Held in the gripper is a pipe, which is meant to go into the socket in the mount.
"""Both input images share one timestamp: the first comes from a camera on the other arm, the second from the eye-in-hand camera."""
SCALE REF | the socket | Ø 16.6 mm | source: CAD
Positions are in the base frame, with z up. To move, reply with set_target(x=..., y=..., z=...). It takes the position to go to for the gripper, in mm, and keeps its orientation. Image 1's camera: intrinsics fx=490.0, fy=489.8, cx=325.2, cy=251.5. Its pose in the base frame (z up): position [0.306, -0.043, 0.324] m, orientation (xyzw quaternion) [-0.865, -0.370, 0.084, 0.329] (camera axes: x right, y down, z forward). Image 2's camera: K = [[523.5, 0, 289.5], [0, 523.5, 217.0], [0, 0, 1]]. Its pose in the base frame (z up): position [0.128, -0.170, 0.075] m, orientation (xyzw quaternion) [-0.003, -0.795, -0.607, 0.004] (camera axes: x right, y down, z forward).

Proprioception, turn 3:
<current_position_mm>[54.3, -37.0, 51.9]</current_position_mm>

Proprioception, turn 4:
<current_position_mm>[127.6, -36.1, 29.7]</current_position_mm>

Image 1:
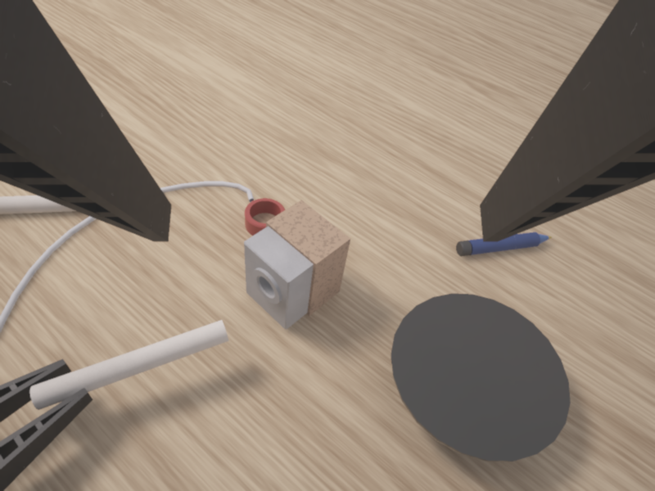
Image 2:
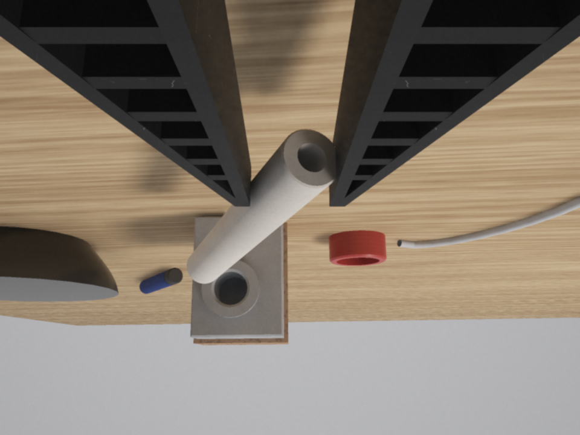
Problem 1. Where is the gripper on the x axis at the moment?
127.6 mm
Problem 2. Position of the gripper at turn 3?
[54.3, -37.0, 51.9]
